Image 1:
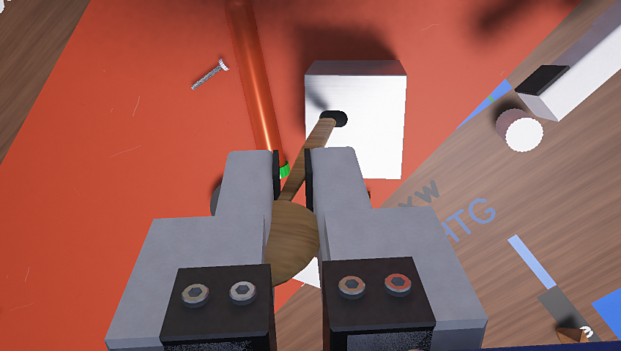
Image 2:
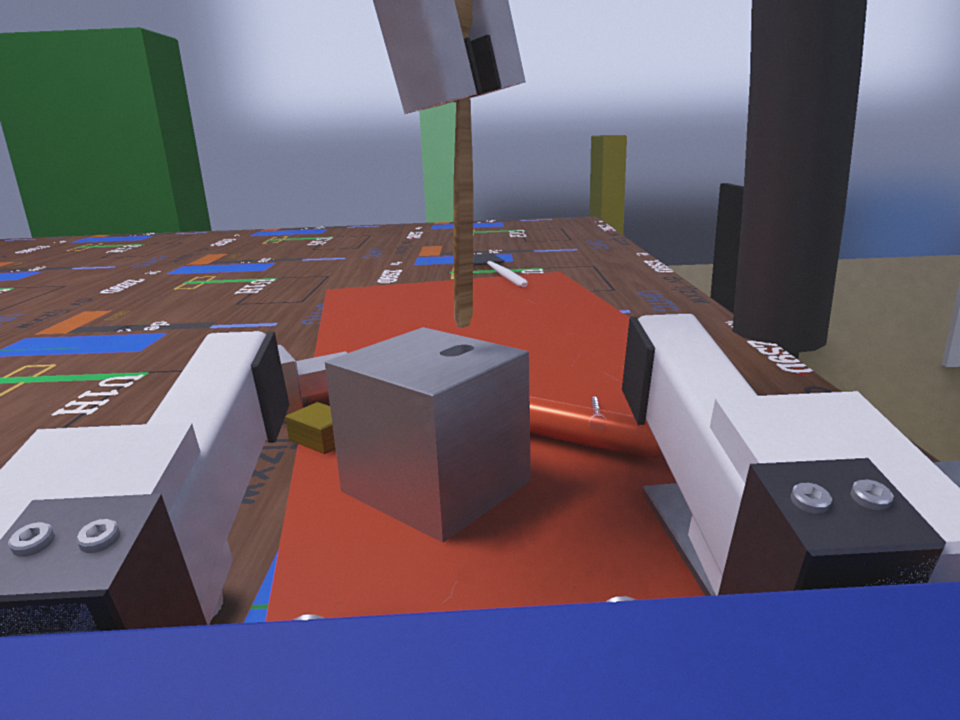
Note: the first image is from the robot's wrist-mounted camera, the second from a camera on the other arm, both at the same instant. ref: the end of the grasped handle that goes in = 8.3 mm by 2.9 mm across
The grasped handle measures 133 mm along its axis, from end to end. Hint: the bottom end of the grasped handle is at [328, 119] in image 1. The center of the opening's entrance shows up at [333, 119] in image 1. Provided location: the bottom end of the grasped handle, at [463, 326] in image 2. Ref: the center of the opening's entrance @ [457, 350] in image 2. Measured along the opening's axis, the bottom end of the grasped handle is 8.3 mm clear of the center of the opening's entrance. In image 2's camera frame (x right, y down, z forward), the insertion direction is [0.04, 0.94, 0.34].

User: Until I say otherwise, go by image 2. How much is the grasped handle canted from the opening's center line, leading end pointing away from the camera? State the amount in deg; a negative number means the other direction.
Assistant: -2.9
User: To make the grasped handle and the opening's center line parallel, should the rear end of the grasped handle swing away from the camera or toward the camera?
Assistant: toward
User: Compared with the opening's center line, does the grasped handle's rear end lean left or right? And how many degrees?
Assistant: right, 2.7 degrees
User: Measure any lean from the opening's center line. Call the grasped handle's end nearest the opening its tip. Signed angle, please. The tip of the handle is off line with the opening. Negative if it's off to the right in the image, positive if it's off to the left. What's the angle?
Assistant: 2.7°
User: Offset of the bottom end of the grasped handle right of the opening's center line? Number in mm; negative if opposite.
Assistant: 3
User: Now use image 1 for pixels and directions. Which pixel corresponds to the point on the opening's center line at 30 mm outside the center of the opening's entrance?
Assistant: [329, 137]
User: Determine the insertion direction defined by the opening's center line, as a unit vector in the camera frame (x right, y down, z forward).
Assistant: [0.10, -0.36, 0.93]
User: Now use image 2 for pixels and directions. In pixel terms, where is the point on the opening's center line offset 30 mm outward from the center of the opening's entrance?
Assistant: [452, 263]
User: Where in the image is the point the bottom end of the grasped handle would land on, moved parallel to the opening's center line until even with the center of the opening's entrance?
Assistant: [464, 349]
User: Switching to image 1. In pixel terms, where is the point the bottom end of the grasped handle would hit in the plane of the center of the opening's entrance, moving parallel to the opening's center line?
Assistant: [329, 115]
